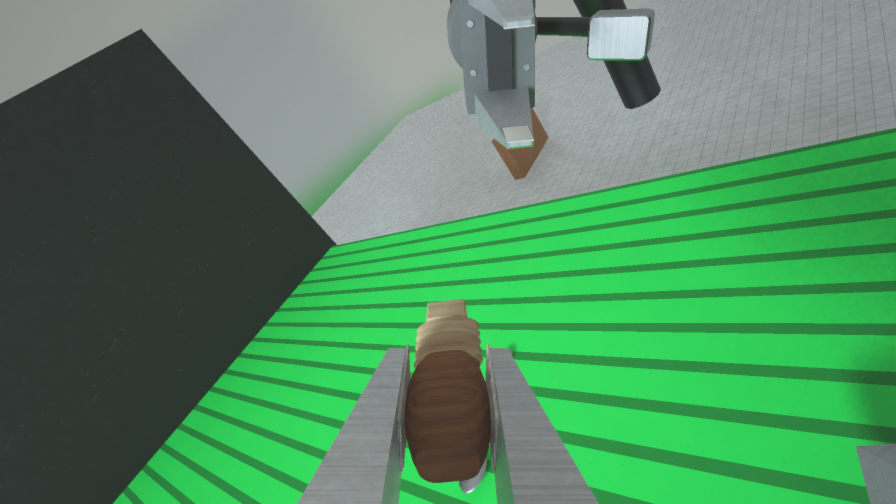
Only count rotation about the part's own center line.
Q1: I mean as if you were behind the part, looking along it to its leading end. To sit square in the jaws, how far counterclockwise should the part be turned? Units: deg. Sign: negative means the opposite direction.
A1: -8
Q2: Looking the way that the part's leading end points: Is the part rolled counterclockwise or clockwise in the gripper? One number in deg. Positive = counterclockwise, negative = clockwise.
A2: 8
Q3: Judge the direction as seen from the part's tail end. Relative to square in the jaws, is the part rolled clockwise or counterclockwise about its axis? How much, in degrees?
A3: 8° counterclockwise
